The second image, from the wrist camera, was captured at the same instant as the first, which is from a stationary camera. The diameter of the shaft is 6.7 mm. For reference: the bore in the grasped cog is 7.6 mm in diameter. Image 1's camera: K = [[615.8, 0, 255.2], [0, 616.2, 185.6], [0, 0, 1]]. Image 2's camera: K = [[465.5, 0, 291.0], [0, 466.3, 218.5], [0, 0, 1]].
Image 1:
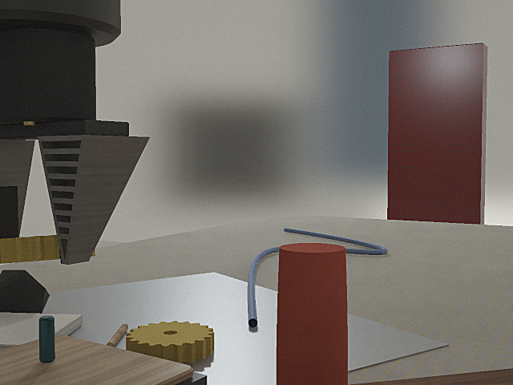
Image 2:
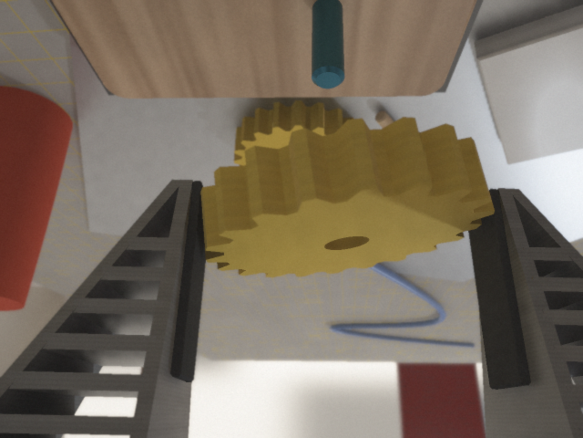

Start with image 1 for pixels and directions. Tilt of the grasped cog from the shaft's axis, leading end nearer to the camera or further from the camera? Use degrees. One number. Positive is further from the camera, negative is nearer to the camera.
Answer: -10
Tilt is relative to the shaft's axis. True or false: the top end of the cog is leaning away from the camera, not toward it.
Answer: True
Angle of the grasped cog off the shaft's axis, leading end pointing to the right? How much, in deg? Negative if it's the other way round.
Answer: 2
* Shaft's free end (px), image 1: (46, 316)
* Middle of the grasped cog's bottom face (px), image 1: (40, 260)
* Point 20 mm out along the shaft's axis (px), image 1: (45, 272)
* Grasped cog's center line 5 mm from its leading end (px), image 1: (39, 248)
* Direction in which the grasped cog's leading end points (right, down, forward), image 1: [0.08, 0.99, -0.10]
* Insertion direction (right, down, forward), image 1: [0.00, 1.00, 0.05]
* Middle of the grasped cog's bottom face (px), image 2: (337, 190)
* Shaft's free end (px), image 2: (328, 80)
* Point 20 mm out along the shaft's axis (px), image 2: (329, 168)
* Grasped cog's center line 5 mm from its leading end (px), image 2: (342, 217)
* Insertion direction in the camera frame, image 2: [0.02, -0.92, 0.39]
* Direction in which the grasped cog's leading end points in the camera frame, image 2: [-0.13, -0.94, 0.32]
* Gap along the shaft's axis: 25.4 mm
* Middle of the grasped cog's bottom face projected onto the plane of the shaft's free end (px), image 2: (334, 73)
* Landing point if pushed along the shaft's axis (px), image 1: (41, 317)
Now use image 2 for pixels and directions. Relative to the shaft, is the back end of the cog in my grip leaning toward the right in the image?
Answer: Yes
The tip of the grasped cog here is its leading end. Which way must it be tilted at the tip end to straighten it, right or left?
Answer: right
